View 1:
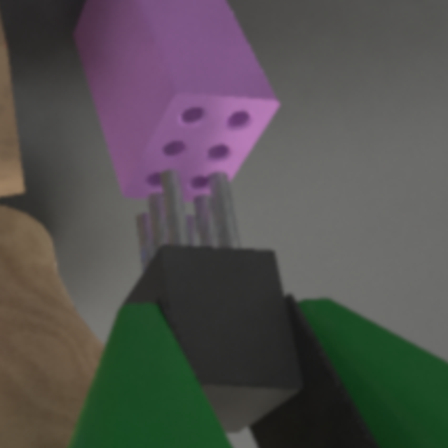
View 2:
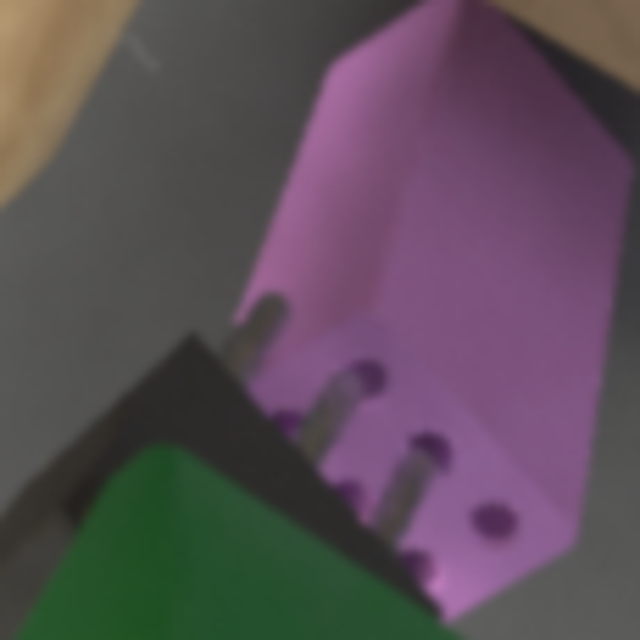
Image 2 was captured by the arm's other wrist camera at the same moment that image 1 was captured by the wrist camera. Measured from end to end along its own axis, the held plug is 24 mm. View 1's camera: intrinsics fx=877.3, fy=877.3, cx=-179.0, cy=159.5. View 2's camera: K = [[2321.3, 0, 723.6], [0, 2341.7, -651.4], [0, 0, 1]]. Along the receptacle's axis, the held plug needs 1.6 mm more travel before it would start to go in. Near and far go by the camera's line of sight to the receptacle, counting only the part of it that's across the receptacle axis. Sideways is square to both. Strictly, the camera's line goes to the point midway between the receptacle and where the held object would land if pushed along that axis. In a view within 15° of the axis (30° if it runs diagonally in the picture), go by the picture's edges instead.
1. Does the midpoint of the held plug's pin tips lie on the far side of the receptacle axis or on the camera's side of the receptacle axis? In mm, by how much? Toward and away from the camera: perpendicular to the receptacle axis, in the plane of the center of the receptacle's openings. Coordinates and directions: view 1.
5 mm to the far side
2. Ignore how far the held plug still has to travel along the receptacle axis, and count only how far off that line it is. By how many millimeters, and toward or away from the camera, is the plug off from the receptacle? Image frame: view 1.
5 mm away from the camera.
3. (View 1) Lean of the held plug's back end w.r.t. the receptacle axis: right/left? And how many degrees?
10 degrees left
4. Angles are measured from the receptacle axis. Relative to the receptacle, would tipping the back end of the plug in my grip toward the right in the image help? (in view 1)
Yes
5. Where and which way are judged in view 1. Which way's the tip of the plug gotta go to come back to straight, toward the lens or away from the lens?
Away
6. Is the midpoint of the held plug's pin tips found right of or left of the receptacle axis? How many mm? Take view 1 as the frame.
3 mm left
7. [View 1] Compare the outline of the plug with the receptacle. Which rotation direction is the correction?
Clockwise
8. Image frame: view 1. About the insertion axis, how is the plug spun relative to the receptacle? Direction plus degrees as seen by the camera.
CCW 8°
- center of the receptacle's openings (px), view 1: [196, 151]
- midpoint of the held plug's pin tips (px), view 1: [179, 197]
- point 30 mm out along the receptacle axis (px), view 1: [296, 399]
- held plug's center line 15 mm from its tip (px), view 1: [198, 321]
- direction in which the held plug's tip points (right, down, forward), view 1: [0.08, -0.85, 0.51]
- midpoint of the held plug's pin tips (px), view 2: [308, 422]
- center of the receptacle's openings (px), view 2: [389, 479]
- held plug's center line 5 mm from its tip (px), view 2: [273, 480]
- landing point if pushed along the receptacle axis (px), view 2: [315, 397]
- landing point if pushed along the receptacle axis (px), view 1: [175, 186]
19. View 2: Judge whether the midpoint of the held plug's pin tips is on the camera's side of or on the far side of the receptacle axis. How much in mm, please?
4 mm to the camera's side
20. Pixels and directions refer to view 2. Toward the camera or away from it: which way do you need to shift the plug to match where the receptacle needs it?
Away
